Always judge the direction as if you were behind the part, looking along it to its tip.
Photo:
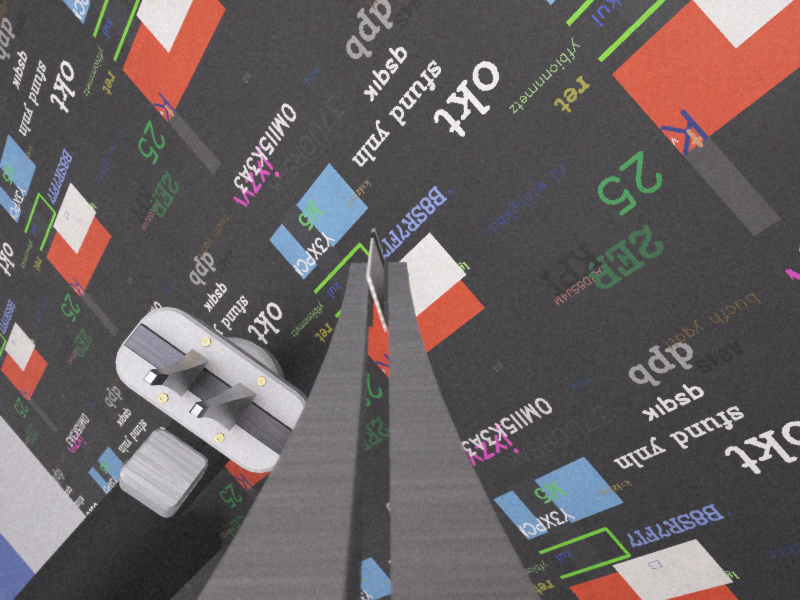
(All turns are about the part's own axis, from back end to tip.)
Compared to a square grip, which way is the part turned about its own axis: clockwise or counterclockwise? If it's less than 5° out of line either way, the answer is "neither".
counterclockwise
